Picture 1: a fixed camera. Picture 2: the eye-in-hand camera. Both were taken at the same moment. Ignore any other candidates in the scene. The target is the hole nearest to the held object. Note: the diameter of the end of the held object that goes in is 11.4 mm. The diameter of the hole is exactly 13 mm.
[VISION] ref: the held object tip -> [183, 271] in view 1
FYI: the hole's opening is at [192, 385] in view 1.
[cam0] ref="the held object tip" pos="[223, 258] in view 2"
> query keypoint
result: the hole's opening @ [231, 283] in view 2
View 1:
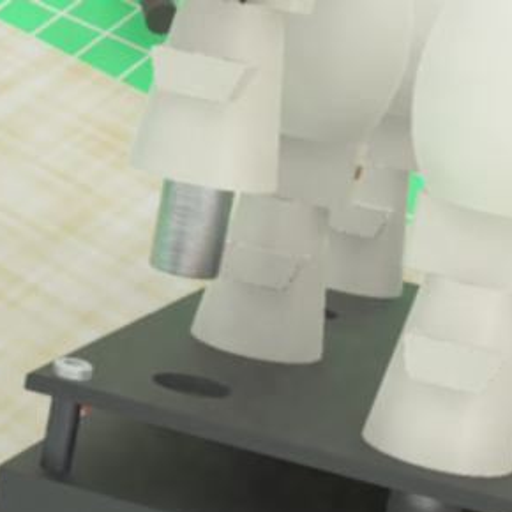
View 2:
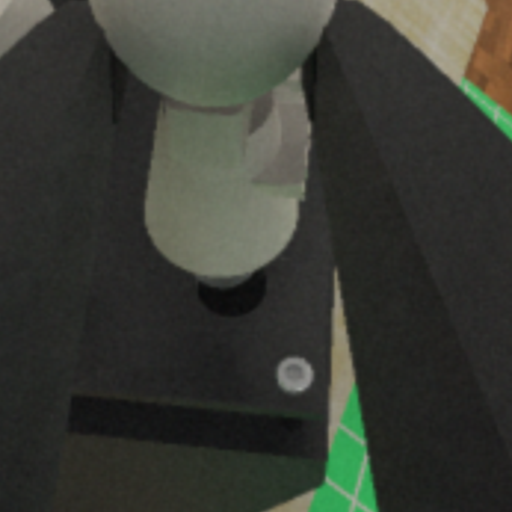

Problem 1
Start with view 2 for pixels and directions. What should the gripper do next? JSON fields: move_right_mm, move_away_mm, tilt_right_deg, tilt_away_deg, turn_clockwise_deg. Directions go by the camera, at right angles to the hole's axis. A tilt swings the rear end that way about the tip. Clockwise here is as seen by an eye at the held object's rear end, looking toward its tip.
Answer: {"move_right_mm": 1.4, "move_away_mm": 5.1, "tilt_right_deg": 1, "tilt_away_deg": 0, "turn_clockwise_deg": 0}
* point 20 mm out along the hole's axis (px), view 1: [216, 264]
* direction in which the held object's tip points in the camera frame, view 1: [-0.19, 0.95, 0.25]
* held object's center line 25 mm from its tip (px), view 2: [220, 171]
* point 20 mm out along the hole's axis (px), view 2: [231, 222]
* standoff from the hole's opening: 17.5 mm
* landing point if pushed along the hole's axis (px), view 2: [223, 310]
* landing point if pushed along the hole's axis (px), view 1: [163, 376]
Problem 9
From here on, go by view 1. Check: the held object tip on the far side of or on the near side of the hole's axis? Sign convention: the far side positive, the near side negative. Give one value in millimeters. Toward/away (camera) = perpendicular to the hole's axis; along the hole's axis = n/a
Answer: +2.2
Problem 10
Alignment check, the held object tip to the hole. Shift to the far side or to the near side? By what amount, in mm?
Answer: 2.2 mm to the near side
